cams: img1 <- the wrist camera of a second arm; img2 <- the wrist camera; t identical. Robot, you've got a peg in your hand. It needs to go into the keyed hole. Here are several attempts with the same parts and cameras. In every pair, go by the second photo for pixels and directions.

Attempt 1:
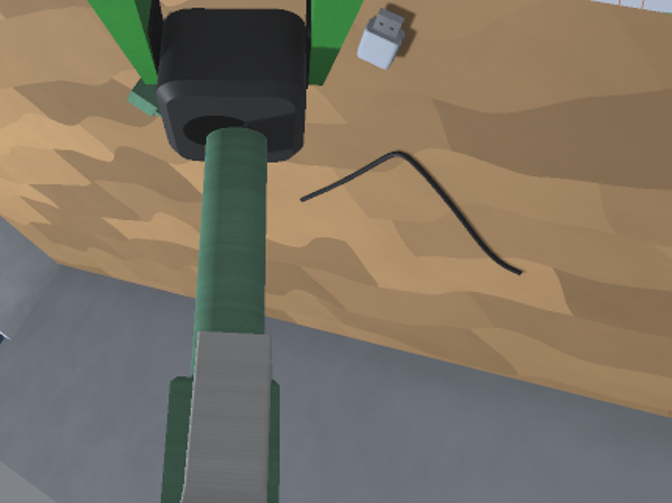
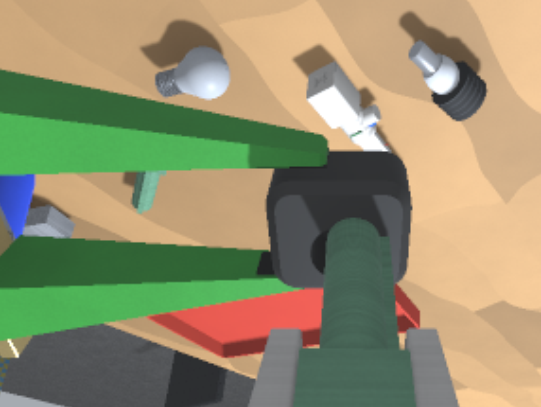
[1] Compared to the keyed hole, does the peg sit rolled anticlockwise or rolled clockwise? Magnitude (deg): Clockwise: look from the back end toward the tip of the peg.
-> clockwise, 1.3°
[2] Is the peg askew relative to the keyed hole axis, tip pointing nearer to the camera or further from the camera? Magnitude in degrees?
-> 0.0°
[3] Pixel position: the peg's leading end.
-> x=353, y=242

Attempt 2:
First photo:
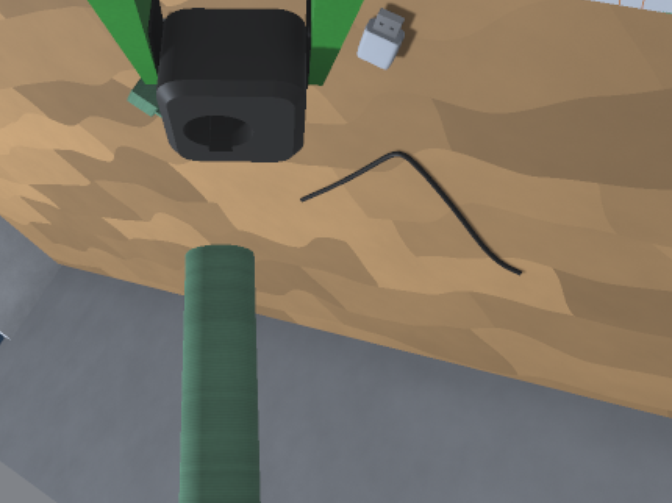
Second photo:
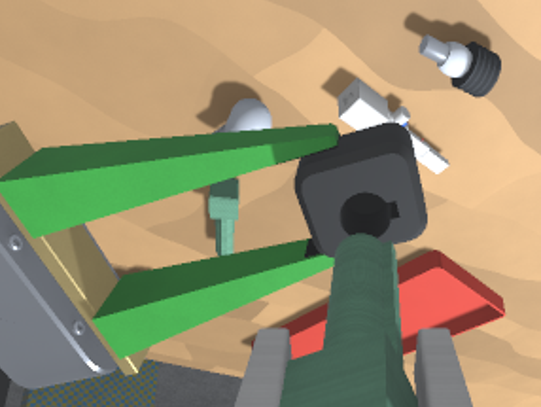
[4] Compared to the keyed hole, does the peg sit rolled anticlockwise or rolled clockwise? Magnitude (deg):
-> anticlockwise, 7.2°
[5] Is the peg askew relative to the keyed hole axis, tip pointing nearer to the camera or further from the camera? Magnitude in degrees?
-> further, 2.7°
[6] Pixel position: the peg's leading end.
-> x=361, y=258

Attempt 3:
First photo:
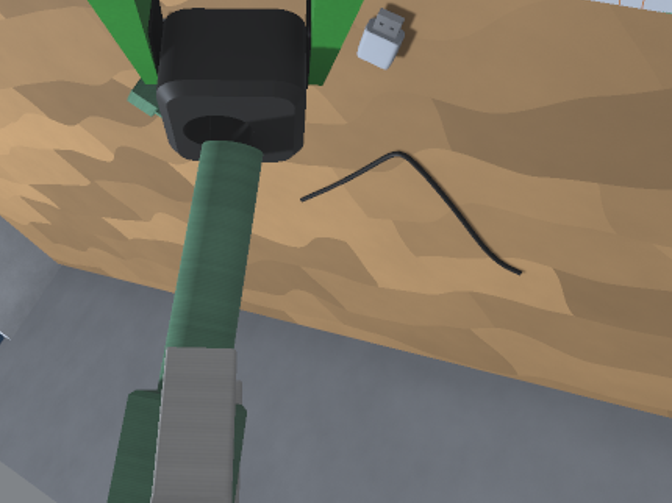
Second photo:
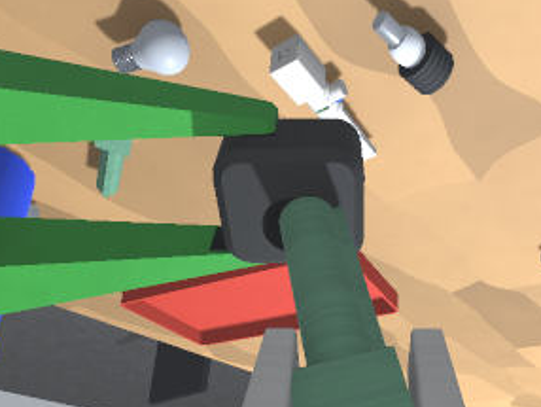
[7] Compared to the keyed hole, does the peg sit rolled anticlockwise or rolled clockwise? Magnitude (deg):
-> anticlockwise, 8.3°
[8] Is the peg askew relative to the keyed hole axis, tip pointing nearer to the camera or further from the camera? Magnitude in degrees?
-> nearer, 6.3°
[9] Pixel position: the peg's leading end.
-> x=307, y=220

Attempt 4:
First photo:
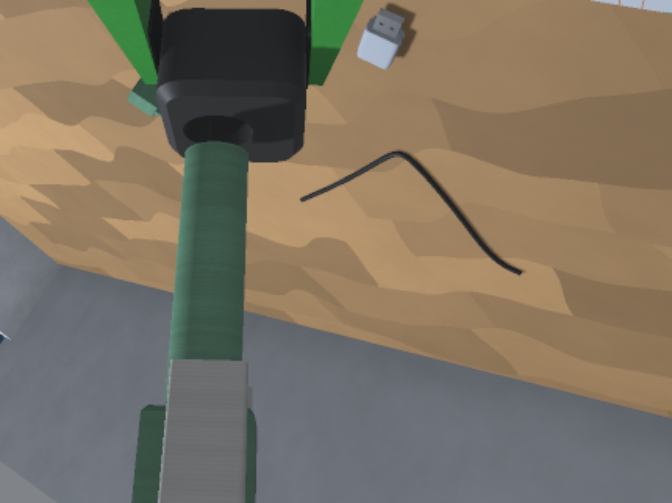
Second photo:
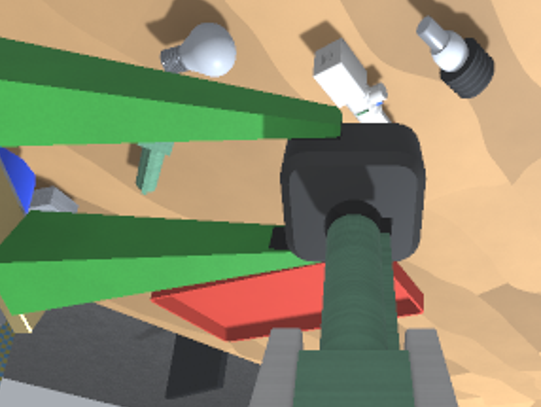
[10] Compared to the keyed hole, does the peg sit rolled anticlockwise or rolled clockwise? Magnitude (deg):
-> 0.0°
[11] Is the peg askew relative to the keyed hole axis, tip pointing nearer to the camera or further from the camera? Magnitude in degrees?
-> 0.0°
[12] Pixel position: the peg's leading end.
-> x=353, y=238
